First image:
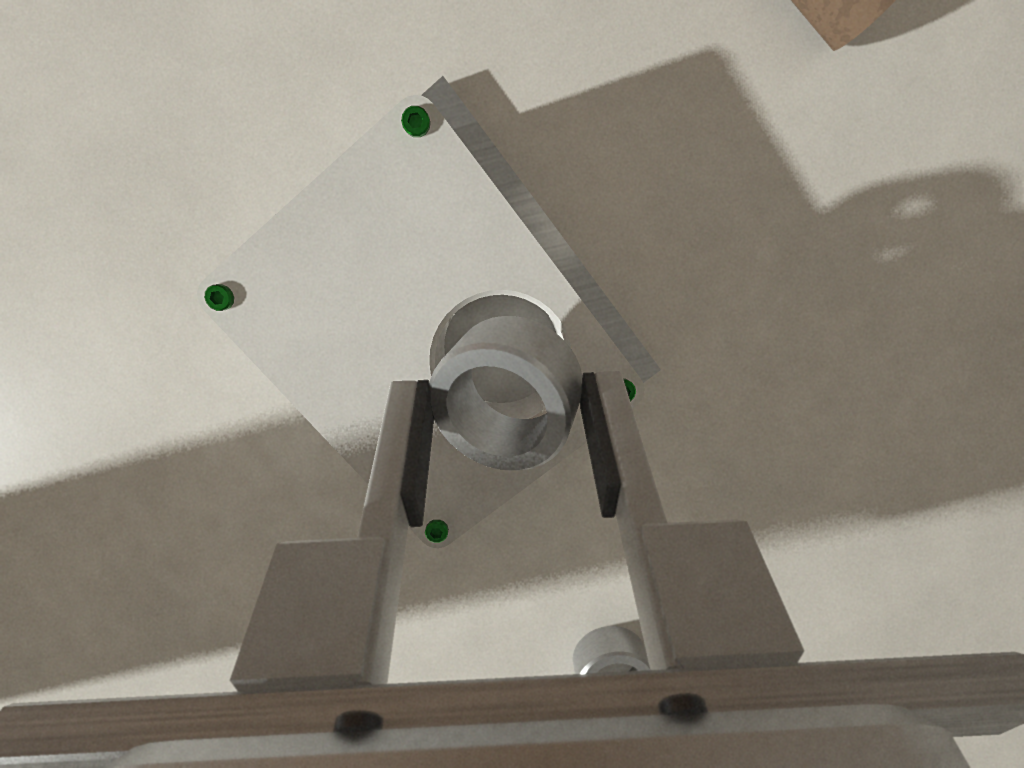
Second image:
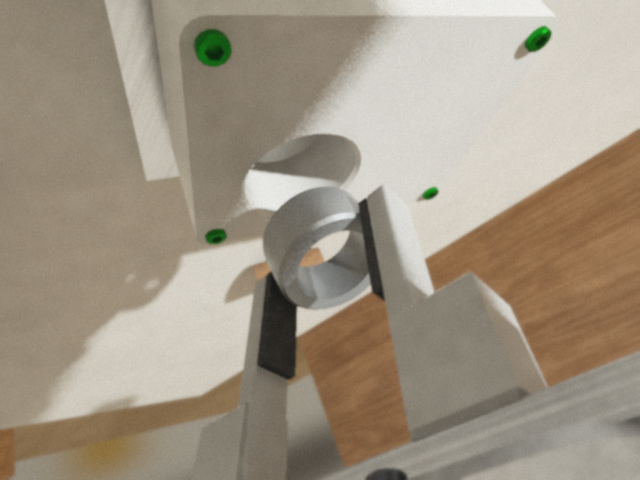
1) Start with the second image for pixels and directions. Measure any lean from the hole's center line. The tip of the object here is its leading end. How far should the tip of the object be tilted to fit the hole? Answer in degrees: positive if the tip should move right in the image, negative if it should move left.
+8°

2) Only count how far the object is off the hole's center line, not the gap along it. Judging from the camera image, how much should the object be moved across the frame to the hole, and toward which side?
3 mm toward the right

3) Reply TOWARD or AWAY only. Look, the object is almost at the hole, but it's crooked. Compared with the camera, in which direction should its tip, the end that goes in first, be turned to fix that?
TOWARD

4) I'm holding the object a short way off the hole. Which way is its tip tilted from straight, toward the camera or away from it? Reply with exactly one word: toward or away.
away

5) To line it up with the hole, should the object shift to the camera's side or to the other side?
the camera's side
